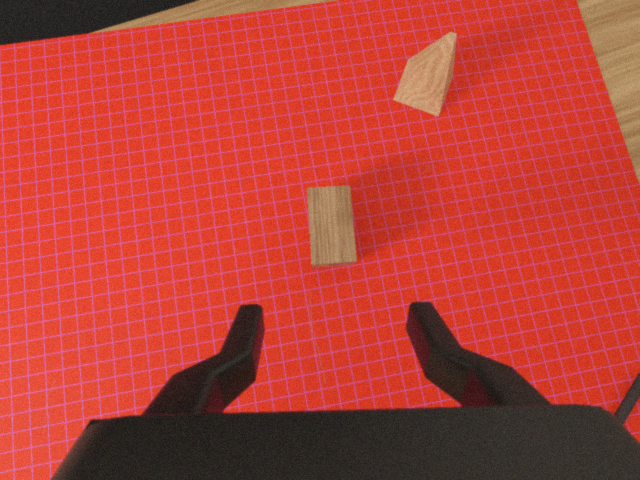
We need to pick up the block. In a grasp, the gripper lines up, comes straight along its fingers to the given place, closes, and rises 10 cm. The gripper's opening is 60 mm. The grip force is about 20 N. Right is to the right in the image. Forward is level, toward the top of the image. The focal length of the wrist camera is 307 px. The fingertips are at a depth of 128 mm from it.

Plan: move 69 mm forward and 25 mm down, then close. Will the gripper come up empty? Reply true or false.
true
